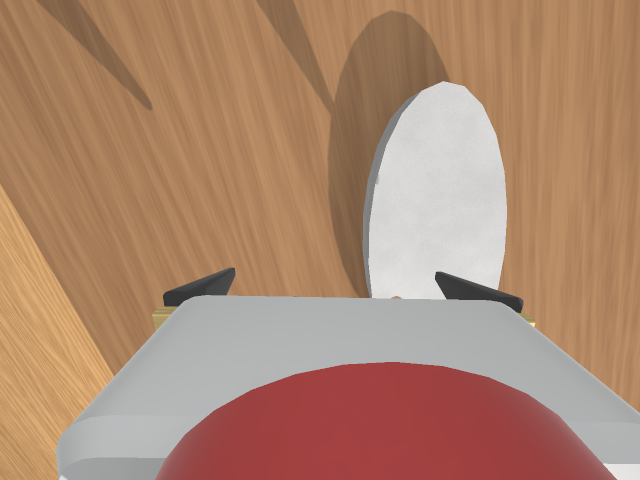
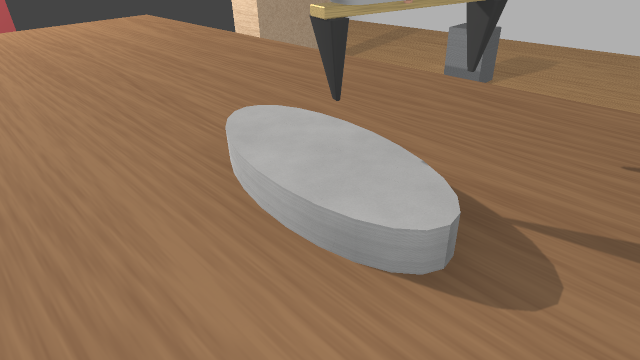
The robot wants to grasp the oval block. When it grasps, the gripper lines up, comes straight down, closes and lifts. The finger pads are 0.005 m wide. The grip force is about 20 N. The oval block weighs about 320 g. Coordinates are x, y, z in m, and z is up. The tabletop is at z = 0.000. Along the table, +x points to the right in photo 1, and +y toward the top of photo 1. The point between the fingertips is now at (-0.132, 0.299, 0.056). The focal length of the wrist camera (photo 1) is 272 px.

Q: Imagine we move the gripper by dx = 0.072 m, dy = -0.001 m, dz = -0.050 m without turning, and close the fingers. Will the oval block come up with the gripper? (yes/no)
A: yes

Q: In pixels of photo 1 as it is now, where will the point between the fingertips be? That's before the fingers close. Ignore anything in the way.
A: (433, 244)
